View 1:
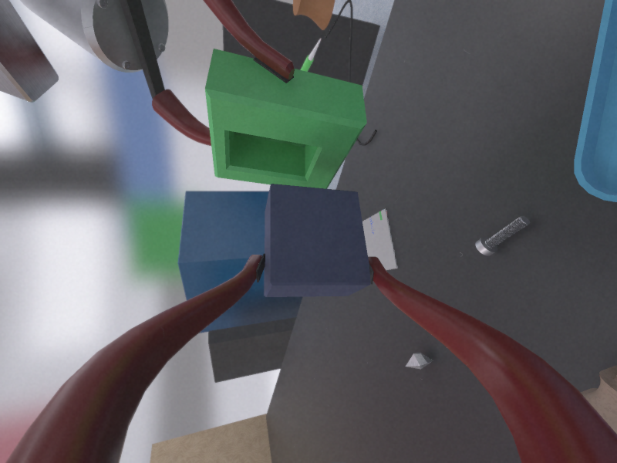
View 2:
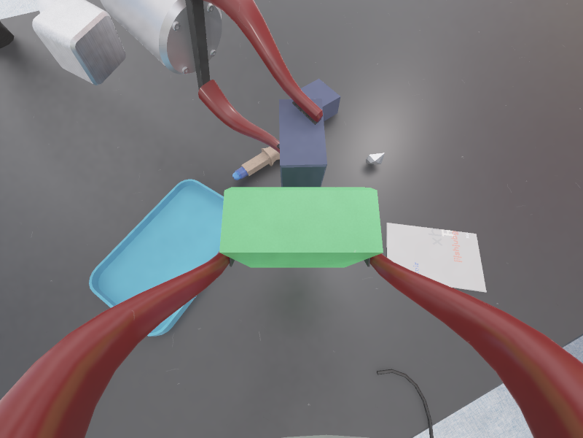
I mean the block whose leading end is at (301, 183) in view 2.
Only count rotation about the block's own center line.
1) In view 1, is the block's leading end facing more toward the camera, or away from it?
Away
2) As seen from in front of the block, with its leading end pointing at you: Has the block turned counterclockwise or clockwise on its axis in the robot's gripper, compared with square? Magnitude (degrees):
Counterclockwise, 14°
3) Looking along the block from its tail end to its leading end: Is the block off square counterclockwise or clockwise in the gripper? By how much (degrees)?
Clockwise, 14°
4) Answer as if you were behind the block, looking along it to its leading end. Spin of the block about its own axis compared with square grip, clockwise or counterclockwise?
Clockwise
